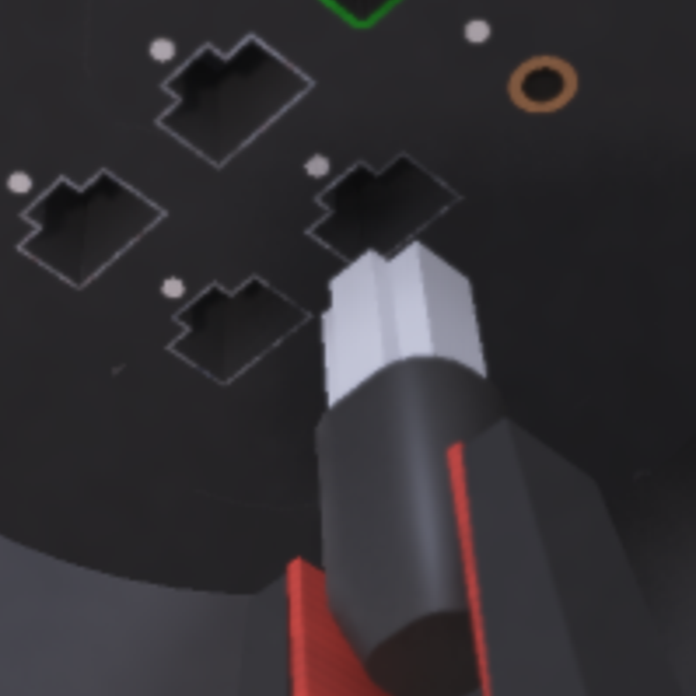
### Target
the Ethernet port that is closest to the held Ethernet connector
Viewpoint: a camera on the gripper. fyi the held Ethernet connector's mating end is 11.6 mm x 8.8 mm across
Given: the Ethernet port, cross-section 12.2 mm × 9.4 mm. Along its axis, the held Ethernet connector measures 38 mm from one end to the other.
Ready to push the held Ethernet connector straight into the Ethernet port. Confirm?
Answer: Yes. It's lined up and straight, so slide it straight in.

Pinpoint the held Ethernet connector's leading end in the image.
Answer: x=394, y=296

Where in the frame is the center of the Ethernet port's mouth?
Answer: x=383, y=214

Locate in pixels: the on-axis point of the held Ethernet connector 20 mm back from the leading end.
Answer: x=416, y=466

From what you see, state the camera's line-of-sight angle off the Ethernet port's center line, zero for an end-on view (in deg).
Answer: 39

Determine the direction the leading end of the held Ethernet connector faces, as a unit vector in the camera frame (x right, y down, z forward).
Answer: [0.00, -0.54, 0.84]

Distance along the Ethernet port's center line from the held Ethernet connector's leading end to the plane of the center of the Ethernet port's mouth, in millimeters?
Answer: 11.3 mm

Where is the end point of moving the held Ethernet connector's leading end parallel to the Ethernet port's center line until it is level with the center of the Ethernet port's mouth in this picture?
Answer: x=384, y=215
